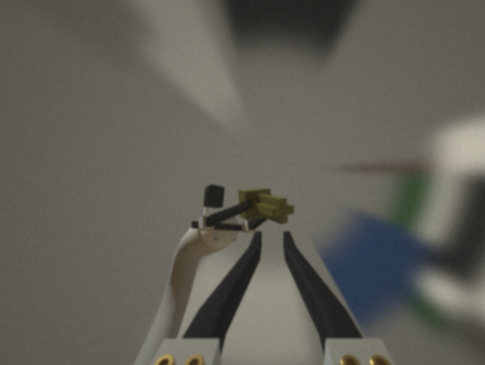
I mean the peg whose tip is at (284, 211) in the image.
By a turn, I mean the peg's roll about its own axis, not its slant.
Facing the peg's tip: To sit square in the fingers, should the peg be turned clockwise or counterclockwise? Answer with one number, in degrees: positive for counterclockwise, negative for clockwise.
-16
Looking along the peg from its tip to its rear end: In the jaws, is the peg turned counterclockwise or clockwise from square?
Counterclockwise
